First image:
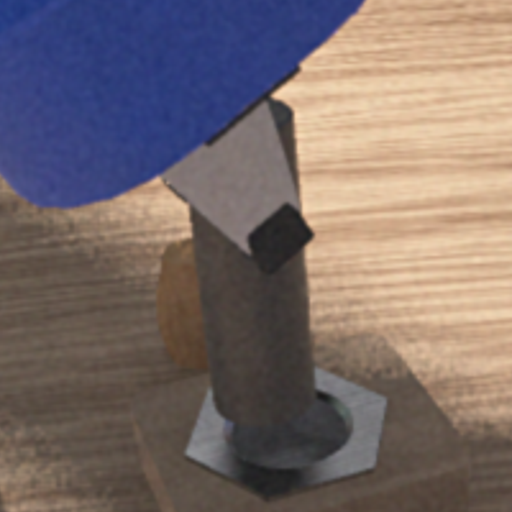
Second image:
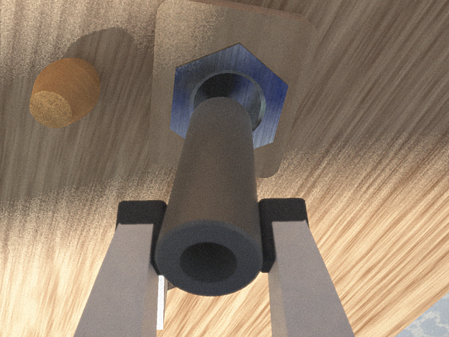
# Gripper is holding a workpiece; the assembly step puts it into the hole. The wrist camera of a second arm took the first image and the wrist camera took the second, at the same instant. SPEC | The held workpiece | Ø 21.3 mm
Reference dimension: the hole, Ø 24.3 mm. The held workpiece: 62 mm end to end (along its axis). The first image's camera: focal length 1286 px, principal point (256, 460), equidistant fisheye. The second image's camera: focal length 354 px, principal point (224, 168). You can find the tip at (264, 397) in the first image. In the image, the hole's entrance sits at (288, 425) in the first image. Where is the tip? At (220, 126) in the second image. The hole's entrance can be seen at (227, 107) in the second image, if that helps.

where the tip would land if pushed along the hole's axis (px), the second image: (220, 117)
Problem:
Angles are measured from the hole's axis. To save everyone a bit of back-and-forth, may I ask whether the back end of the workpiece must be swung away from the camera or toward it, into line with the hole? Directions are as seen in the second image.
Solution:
Away
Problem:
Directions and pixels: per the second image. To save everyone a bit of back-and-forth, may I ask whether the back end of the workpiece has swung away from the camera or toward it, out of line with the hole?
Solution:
Toward
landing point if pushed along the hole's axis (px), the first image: (267, 425)
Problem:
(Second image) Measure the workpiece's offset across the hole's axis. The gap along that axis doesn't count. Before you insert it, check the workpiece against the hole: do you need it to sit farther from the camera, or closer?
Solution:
Closer
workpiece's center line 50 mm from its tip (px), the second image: (212, 223)
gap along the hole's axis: 7 mm
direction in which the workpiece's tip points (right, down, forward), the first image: [0.09, 0.81, 0.59]
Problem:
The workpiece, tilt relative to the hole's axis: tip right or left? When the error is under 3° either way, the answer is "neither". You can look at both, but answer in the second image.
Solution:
right
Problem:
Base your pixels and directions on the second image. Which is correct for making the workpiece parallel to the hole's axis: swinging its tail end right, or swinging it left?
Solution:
right
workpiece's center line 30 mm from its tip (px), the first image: (251, 267)
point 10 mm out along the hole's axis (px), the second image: (228, 120)
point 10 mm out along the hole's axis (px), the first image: (285, 387)
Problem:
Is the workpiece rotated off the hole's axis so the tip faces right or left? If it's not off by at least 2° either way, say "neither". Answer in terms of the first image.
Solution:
neither
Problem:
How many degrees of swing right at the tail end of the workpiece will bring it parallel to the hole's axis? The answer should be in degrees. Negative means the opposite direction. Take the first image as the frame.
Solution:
+1
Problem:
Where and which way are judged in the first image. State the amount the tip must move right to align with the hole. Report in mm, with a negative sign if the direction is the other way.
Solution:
+4
